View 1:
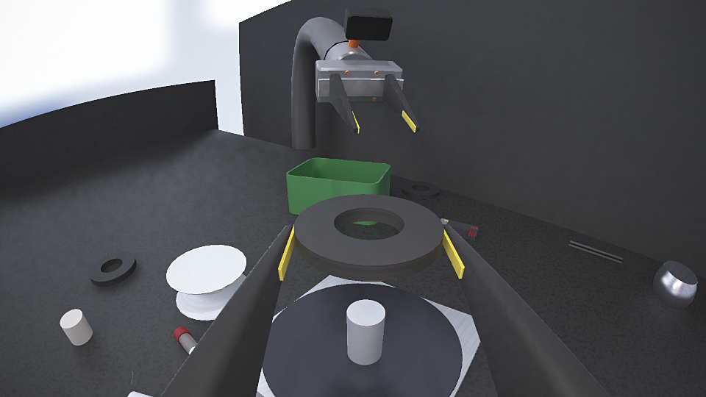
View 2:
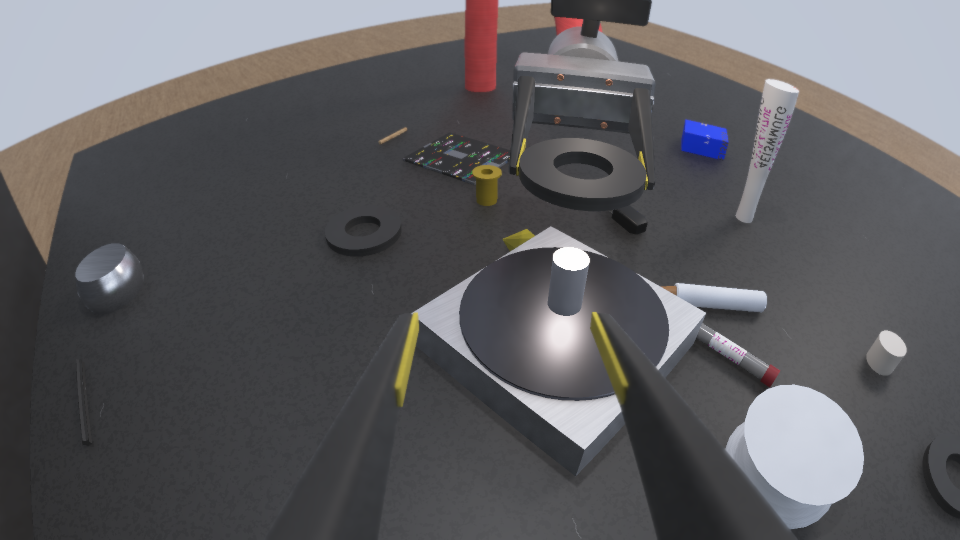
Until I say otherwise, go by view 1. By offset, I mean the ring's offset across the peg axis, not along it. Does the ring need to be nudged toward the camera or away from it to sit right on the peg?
Away from it
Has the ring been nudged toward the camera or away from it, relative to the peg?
Toward it
